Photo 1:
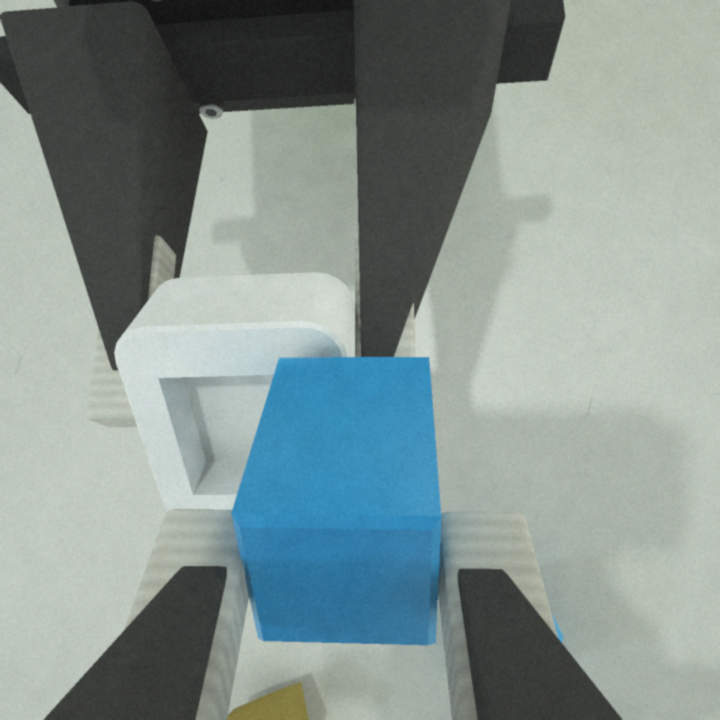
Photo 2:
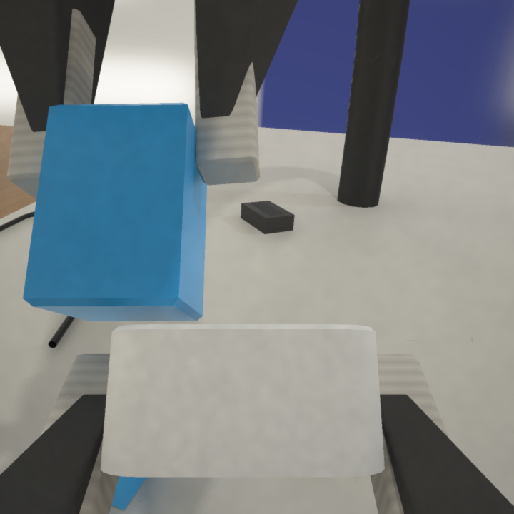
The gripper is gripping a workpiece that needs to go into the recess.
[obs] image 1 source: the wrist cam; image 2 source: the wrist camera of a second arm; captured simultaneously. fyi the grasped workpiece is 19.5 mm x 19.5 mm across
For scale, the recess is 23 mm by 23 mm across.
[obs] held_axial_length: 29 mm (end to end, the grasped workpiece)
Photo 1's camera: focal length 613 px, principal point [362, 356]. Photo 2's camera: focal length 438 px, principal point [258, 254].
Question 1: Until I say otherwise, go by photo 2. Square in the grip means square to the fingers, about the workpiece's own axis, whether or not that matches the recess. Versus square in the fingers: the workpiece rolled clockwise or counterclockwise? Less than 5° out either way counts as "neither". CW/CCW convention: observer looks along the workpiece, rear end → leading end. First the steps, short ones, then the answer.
Across its leading end, its midline runs from [64, 314] to [186, 314]
Square in the fingers, that would run from [66, 315] to [185, 314]
So it's rolled about 3° counterclockwise
Answer: neither
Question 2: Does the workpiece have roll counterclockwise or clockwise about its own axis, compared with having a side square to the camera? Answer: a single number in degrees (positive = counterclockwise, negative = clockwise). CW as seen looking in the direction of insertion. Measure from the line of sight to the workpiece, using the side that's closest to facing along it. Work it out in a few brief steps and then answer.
Across its leading end, its midline runs from [64, 314] to [186, 314]
Square to the camera, that would run from [58, 312] to [186, 316]
So it's rolled about 19° clockwise
Answer: -19
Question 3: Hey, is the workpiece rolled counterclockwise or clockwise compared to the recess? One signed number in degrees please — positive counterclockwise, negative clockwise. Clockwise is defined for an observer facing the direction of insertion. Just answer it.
-2
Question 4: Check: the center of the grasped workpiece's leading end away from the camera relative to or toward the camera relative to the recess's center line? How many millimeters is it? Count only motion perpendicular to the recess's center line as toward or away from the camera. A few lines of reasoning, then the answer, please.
Photo 2: leading end at [125, 314], recess at [241, 336]
Photo 1: leading end at [357, 412], recess at [251, 438]
Let g be the gap along the axis, d the offset away from photo 2's camera, and s the offset to the right in photo 2
s ≈ -17.5 mm
In photo 2 it looks 3.0 mm out along the axis: 1.0 g - 0.07 d - 0.01 s = 3.0
In photo 1 it looks -7.5 mm out along the axis: 0.67 g + 0.63 d + 0.39 s = -7.5
Solving: g = 2.6 mm, d = -3.8 mm
Answer: toward, 3.8 mm
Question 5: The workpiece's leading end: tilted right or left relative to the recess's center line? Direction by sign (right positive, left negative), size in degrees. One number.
0
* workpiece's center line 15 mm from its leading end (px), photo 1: [349, 490]
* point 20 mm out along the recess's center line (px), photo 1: [217, 544]
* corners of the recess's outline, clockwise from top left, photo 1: [158, 377], [318, 373], [334, 493], [192, 495]
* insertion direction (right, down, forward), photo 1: [0.05, -0.54, 0.84]
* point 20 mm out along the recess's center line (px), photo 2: [243, 216]
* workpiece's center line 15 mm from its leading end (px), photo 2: [132, 216]
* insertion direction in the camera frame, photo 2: [0.00, 0.97, -0.25]
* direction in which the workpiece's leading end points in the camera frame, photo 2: [0.00, 0.97, -0.25]
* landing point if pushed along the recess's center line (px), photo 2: [123, 332]
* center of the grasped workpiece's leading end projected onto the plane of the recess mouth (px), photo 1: [358, 401]
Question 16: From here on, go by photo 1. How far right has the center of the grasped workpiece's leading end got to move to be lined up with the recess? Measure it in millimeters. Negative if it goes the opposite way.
-14.2
